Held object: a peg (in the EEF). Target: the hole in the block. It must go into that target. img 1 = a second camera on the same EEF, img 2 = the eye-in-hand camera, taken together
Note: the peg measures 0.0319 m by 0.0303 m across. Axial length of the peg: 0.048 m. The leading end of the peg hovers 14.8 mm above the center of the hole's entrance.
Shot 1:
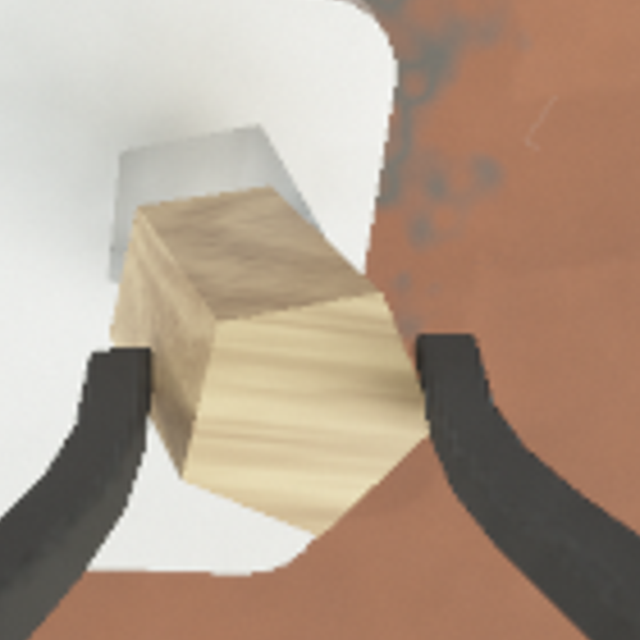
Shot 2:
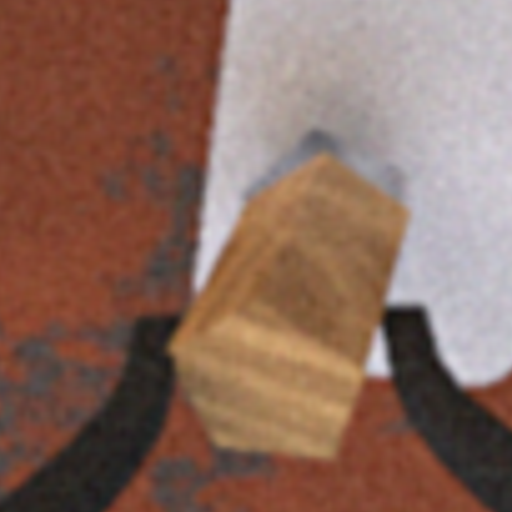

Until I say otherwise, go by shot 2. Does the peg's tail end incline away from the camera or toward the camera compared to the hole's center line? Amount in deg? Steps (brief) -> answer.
Tip at (329, 229)
30 mm back along its center line: (293, 321)
If it were straight, that would be at (326, 310)
The difference has a component of 13.8 px away from the camera
At about 5.08 px/mm, that's 13.8 / 5.08 = 2.7 mm
Its tail end leans asin(2.7 / 30) = 5° that way, so its tip points toward the camera
So: away, 5 degrees
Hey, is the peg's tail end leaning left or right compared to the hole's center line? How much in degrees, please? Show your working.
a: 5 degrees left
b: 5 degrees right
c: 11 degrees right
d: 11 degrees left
Tip at (329, 229)
30 mm back along its center line: (293, 321)
If it were straight, that would be at (326, 310)
The difference has a component of 33.3 px left
At about 5.94 px/mm, that's 33.3 / 5.94 = 5.6 mm
Its tail end leans asin(5.6 / 30) = 11° that way, so its tip points right
So: d
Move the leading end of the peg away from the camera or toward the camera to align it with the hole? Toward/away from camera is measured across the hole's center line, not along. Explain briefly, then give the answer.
Shot 2: tip at (329, 229), hole at (329, 209)
Shot 1: tip at (213, 283), hole at (210, 225)
Let g be the gap along the axis, d the offset away from shot 2's camera, and s the offset to the right in shot 2
s ≈ 0.3 mm
In shot 2 it looks 3.8 mm out along the axis: 0.44 g + 0.9 d = 3.8
In shot 1 it looks 8.5 mm out along the axis: 0.39 g - 0.92 d - 0.1 s = 8.5
Solving: g = 14.8 mm, d = -3.0 mm
So: away
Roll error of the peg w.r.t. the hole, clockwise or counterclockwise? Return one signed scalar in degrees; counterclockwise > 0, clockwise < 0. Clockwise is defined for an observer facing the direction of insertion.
-7
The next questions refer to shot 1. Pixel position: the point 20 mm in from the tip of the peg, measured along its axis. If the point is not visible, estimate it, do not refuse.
(248, 330)
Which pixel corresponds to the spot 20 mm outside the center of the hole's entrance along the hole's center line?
(216, 278)
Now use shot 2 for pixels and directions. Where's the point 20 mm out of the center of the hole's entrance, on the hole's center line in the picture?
(327, 256)
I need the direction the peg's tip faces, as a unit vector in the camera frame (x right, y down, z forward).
[0.16, -0.51, 0.84]
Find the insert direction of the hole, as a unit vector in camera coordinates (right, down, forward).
[-0.03, -0.45, 0.89]
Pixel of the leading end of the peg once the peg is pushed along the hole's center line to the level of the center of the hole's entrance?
(330, 196)
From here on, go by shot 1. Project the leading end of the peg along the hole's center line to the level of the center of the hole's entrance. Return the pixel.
(208, 243)
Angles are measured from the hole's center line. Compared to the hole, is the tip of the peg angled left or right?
Left.
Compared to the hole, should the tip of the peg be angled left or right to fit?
Right.
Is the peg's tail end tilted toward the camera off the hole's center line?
yes
